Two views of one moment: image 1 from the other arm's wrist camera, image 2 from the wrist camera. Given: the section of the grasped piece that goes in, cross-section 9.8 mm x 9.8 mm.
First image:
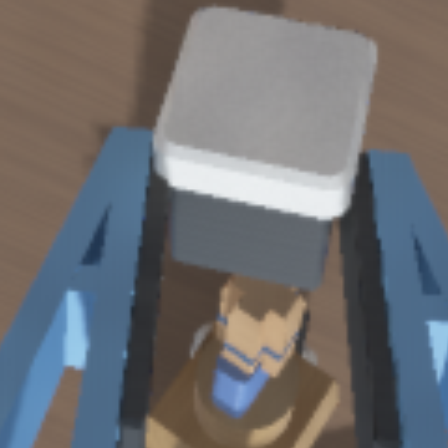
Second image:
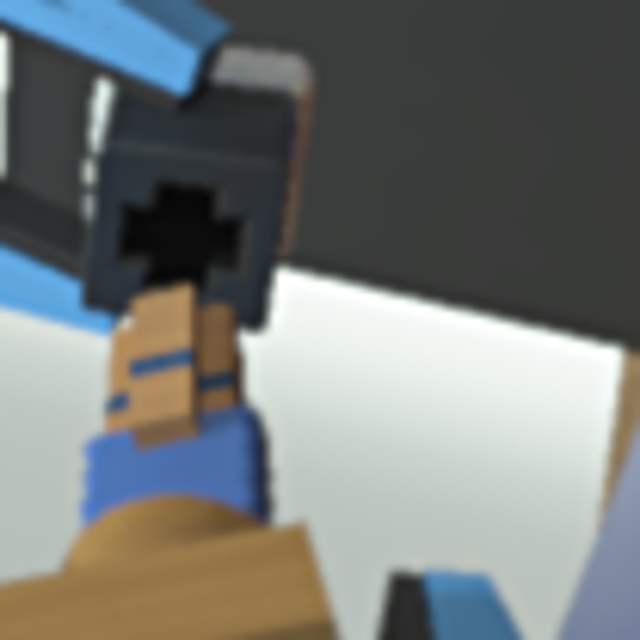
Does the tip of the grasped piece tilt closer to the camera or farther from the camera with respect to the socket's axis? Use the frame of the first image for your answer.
closer

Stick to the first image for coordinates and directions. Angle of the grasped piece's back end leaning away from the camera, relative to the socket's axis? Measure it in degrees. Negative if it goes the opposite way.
5

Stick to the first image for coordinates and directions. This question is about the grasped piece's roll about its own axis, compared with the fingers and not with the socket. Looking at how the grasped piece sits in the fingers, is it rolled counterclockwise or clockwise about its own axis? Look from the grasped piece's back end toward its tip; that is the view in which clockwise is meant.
counterclockwise

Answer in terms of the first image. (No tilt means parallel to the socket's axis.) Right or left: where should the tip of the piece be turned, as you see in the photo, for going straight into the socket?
left

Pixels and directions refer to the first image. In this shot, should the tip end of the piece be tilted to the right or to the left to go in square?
It should be tilted to the left.

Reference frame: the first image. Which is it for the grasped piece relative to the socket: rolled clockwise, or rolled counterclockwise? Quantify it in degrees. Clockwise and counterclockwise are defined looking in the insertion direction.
counterclockwise, 21°

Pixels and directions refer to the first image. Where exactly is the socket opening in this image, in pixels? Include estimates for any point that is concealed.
(259, 211)

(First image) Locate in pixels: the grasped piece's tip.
(265, 289)

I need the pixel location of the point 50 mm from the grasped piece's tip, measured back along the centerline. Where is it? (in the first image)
(239, 416)

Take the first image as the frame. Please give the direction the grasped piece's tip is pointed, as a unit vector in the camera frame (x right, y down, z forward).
[0.06, -0.63, -0.77]

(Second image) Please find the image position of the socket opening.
(183, 241)

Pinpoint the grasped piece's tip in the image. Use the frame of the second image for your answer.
(178, 334)

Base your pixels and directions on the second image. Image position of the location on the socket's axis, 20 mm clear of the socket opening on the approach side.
(164, 349)

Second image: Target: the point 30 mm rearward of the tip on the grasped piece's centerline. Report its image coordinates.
(177, 569)

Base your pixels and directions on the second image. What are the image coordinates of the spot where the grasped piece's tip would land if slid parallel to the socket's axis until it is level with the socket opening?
(195, 227)

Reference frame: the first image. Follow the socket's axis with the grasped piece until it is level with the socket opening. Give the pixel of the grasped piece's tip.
(273, 207)

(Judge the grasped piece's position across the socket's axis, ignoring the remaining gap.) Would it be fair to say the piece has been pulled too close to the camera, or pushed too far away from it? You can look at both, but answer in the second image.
pulled

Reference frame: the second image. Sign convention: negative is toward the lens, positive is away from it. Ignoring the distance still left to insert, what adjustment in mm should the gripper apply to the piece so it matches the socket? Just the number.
2
